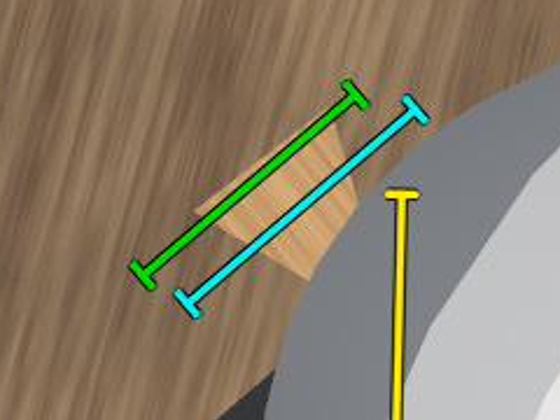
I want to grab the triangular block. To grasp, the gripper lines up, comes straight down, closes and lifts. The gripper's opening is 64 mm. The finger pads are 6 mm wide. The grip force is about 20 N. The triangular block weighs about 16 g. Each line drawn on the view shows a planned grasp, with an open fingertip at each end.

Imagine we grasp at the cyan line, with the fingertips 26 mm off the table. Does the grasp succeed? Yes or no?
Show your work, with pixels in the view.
Open fingertips: [187, 303] and [415, 109]
Way in: clear.
The fingers overlap it by 5 mm from their tips.
Width at the pads: 26 mm
Once gripped, the pads press on it about 20° from head-on.
Weight: about 16 g
Center of mass: [300, 217], 2 mm horizontally from the middle of where it's gripped
The pads can hold that.
Answer: Yes
